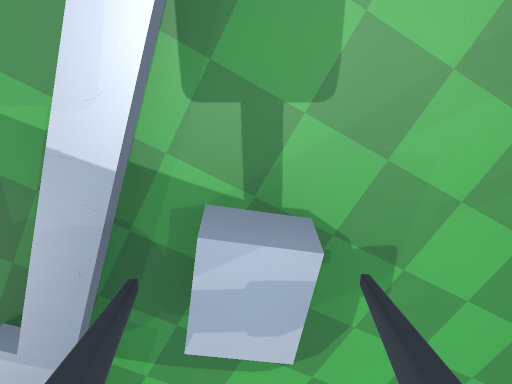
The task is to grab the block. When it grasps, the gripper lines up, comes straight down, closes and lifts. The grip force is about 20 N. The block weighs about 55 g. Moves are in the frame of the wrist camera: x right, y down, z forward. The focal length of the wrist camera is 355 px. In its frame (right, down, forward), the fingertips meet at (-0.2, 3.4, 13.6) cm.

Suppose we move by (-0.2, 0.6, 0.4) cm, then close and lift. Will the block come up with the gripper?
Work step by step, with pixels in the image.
Open fingertips: (136, 296) and (352, 291)
Their height above the table: 1.8 cm
Way in: clear.
The fingers overlap it by 0.8 cm from their tips.
Width at the pads: 4.4 cm
Once gripped, the pads press on it about 10° from head-on.
Weight: about 55 g
Center of mass: (249, 284), 0.1 cm horizontally from the middle of where it's gripped
The pads can hold that.
Answer: Yes

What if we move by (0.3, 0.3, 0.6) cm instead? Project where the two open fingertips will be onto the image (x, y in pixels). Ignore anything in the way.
(151, 288) and (363, 283)

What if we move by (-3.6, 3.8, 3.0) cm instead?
(80, 347) and (264, 343)

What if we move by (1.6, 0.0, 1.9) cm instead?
(190, 272) and (384, 268)
